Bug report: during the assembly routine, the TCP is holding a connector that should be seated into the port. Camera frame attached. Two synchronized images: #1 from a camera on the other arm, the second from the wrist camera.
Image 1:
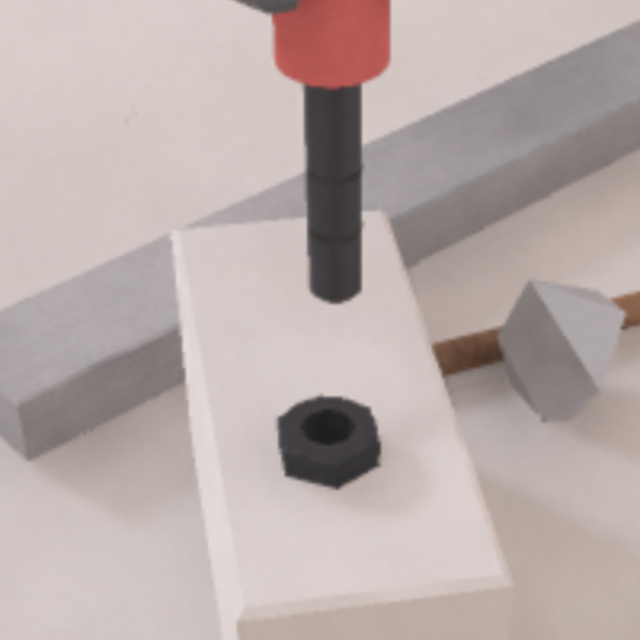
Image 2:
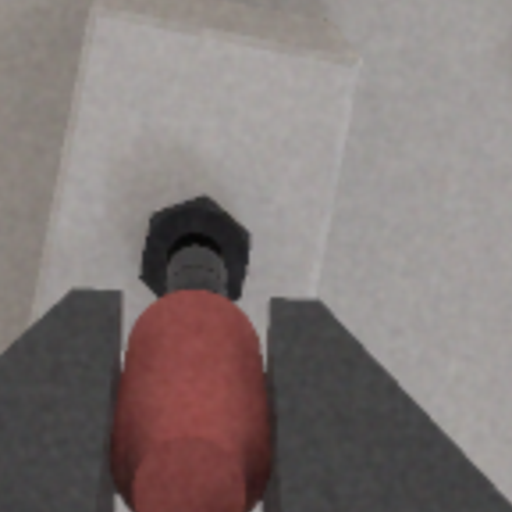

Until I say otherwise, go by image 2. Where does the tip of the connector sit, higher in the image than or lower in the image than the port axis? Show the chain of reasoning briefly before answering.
Tip at (196, 273), port at (195, 261)
Gap along the axis ≈ 24.7 mm
Pushed straight in, it lands at (198, 222)
Its miss has a component of 39.1 px up in the image
Scale that way ≈ 8.26 px/mm
Offset = 39.1 / 8.26 = 4.7 mm
Final answer: higher
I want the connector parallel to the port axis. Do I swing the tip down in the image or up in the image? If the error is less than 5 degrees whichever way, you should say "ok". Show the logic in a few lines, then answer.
Tip at (196, 273)
50 mm back along its center line: (191, 437)
If it were straight, that would be at (191, 437)
The difference has a component of 0.0 px down in the image
At about 13.06 px/mm, that's 0.0 / 13.06 = 0.0 mm
Its tail end leans asin(0.0 / 50) = 0° that way
Final answer: ok
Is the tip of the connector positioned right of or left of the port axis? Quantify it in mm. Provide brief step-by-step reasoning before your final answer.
Tip at (196, 273), port at (195, 261)
Gap along the axis ≈ 24.7 mm
Pushed straight in, it lands at (198, 222)
Its miss has a component of 3.0 px right
Scale that way ≈ 8.19 px/mm
Offset = 3.0 / 8.19 = 0.4 mm
Final answer: right, 0.4 mm
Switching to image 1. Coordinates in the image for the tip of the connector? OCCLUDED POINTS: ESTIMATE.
(335, 292)
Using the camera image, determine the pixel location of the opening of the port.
(328, 427)
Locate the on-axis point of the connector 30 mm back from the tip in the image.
(332, 58)
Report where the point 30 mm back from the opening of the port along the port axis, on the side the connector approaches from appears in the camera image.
(324, 233)
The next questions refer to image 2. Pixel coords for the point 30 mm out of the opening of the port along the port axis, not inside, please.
(192, 332)
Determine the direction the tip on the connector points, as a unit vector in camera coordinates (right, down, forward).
[0.05, 0.01, 1.00]
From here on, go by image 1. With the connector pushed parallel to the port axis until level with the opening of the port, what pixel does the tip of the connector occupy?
(338, 450)
